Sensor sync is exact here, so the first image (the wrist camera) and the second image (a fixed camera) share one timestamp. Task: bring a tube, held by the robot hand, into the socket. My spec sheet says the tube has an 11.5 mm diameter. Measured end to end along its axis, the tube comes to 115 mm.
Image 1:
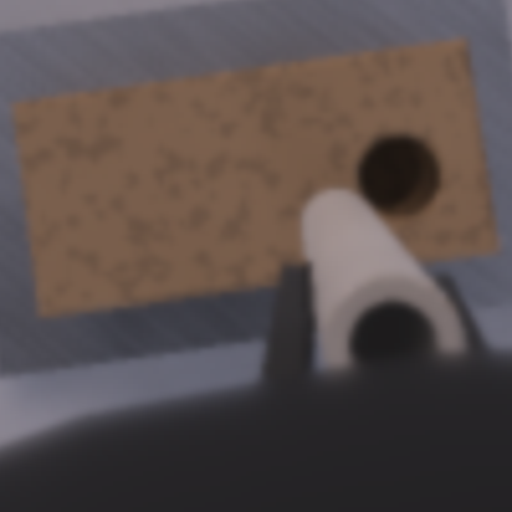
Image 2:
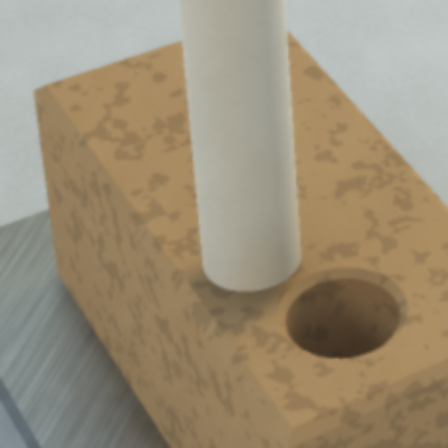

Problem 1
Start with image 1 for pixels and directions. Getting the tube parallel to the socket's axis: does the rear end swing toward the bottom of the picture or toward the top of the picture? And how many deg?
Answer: 0 degrees
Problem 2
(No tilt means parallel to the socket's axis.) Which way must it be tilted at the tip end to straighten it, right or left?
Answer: left
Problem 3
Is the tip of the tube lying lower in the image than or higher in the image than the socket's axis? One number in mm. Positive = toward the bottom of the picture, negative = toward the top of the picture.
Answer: 7.6
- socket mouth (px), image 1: (400, 176)
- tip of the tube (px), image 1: (337, 225)
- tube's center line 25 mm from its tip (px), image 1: (344, 240)
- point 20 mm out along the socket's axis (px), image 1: (417, 183)
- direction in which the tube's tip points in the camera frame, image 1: [0.05, 0.07, 1.00]
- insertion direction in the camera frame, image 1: [0.01, 0.07, 1.00]
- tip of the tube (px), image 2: (252, 259)
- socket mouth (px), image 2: (342, 311)
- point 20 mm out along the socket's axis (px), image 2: (338, 182)
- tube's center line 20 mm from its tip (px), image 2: (241, 124)
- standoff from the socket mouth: 2.5 mm
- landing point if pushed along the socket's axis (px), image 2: (253, 274)
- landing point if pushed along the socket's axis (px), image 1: (336, 224)
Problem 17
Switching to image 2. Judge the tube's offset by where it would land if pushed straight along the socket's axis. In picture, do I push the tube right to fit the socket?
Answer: Yes
